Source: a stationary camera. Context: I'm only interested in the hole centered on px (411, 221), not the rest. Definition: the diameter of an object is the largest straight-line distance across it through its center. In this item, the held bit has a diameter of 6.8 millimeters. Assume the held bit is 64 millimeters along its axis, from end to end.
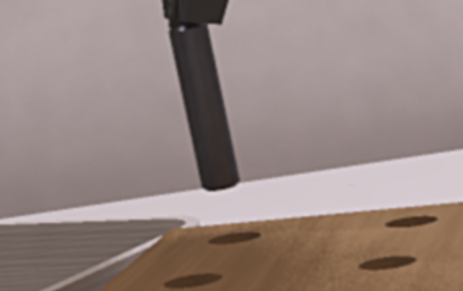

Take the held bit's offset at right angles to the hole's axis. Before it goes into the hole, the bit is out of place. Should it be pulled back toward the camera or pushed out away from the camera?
Pulled back

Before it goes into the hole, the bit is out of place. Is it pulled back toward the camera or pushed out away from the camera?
Pushed out

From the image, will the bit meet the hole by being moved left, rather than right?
No

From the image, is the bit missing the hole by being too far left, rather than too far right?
Yes

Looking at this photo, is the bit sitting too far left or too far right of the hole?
It's sitting too far left.

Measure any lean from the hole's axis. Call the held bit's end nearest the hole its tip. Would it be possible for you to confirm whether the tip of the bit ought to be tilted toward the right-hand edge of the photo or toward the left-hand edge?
It ought to be tilted toward the left-hand edge.

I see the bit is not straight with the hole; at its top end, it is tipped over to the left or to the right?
It is tipped to the left.

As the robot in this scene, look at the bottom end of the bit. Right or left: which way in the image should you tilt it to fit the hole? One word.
left
